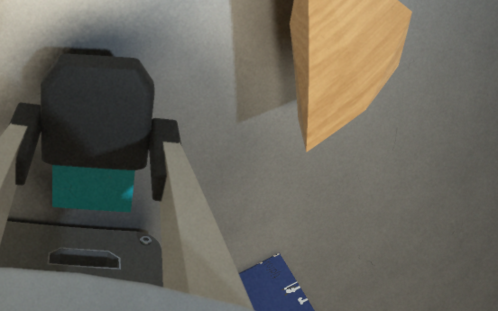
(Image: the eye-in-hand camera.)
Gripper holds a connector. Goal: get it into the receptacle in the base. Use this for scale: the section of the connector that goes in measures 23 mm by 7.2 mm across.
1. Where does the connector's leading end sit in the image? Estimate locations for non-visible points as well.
(92, 202)
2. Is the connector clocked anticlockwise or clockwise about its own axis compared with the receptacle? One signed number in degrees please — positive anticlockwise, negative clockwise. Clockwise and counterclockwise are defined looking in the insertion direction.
-4
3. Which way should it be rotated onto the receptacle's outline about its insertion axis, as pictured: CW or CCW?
CCW
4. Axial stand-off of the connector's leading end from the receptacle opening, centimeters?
2.8 cm
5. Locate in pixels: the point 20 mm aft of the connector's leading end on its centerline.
(95, 146)
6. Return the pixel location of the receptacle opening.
(84, 258)
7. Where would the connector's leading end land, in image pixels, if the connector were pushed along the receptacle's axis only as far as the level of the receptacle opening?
(84, 267)
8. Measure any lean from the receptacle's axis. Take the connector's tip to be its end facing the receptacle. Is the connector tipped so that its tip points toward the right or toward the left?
Its tip points toward the right.
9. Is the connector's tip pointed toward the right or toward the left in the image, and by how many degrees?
Toward the right, 3°
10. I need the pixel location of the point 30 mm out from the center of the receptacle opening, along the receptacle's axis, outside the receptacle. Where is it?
(92, 189)
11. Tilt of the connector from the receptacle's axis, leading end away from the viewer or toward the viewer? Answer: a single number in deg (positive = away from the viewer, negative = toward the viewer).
0
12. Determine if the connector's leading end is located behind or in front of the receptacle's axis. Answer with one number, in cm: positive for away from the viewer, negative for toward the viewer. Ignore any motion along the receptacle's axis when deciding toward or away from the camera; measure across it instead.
-0.4
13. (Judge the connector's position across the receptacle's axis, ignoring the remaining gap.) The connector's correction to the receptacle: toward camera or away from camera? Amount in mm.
Away from camera, 4 mm.
